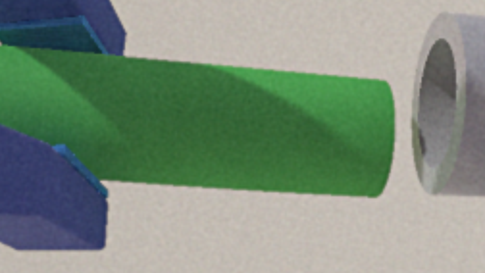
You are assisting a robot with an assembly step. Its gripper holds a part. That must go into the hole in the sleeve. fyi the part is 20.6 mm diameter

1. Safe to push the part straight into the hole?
Not yet. Swing the part's rear end 2° farther from the camera, pivoting on its tip. Move the part 7 mm up in the image and 12 mm closer to the camera. Then guide it straight in.
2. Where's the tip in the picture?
x=378, y=138
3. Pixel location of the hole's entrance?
x=435, y=103
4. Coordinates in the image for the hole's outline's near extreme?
x=456, y=102
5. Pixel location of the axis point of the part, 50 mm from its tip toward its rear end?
x=86, y=116
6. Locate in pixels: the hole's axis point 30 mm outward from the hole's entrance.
x=249, y=89
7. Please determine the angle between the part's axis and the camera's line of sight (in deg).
75°
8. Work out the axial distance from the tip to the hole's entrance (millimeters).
6 mm
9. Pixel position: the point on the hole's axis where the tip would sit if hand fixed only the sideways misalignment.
x=398, y=100
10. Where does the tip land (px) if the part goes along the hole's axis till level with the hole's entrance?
x=413, y=140
